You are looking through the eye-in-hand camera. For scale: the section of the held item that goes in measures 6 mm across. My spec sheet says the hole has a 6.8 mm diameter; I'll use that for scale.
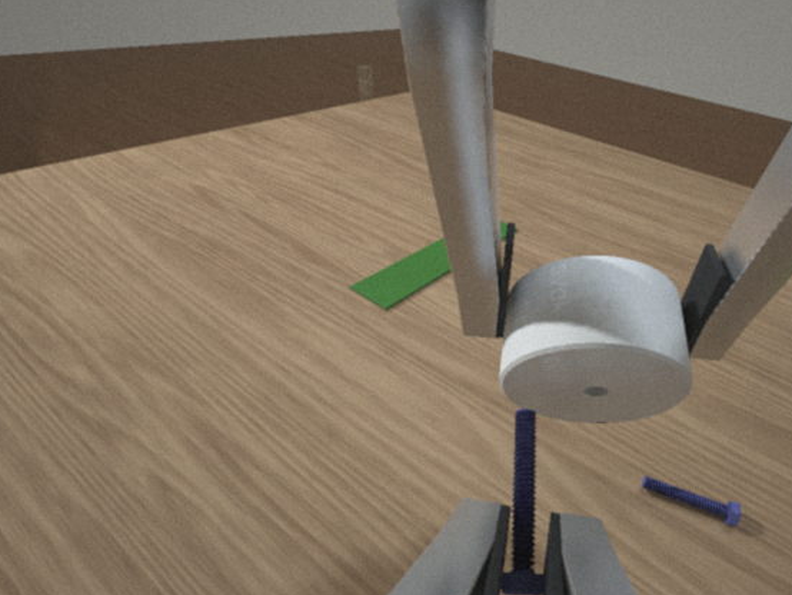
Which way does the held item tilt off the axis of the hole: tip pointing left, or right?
left

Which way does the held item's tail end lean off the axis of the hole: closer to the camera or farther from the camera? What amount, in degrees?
farther, 0.3°
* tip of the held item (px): (525, 412)
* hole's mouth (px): (596, 391)
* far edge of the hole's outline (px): (595, 396)
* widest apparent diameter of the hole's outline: 24 px
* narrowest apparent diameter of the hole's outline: 10 px
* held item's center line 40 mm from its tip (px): (522, 588)
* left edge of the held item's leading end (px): (515, 412)
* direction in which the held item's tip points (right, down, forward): [0.03, -0.82, 0.58]
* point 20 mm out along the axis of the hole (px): (598, 464)
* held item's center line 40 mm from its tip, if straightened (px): (515, 587)
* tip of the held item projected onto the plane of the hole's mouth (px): (527, 384)
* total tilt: 2.2°
